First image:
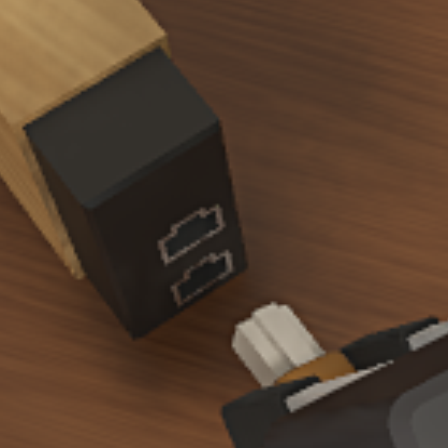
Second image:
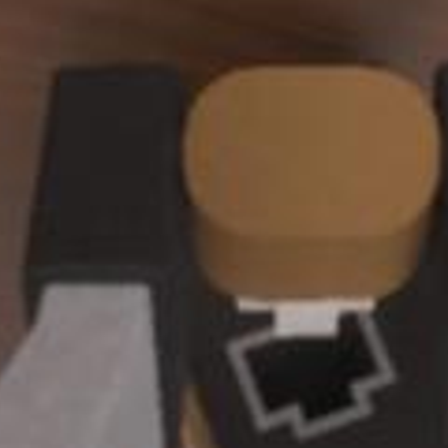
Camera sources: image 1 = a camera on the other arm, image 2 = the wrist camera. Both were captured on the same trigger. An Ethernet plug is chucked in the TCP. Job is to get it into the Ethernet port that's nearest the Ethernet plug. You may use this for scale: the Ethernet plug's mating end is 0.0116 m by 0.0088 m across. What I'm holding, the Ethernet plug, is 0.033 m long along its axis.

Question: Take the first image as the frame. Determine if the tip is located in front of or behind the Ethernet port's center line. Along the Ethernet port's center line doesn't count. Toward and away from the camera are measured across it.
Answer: Behind
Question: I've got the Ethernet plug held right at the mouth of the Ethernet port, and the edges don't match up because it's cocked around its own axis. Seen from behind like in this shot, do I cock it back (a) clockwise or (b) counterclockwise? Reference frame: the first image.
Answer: b
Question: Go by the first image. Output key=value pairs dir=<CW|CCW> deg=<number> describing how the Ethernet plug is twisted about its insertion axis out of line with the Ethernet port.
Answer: dir=CW deg=20
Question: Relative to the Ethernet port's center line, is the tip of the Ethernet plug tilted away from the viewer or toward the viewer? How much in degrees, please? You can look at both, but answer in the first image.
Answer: 2 degrees away
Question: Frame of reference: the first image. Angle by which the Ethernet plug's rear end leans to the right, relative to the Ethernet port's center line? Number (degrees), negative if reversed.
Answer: 0
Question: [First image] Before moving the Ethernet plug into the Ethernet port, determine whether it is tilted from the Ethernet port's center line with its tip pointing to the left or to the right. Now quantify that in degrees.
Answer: 0 degrees
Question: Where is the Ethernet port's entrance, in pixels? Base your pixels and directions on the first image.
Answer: (191, 234)
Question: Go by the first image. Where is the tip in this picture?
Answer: (258, 324)
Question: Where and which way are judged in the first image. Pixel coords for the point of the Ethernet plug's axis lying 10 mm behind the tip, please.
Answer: (287, 361)
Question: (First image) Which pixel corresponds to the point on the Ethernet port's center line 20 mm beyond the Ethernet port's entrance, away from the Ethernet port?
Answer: (248, 306)
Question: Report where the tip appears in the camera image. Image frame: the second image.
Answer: (305, 274)
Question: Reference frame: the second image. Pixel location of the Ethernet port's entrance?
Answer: (311, 362)
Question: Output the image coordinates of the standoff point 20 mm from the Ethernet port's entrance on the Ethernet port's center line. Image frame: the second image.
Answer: (310, 304)
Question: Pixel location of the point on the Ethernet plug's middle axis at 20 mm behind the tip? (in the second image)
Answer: (308, 205)
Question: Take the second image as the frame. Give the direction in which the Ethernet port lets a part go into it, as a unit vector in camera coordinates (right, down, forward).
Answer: [0.01, 0.33, 0.94]
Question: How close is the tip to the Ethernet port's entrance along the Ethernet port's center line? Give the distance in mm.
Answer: 23.5 mm
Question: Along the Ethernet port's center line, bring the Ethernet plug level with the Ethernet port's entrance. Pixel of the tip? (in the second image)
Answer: (306, 345)
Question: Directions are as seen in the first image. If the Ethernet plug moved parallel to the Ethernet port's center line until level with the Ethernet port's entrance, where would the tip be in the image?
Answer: (191, 239)
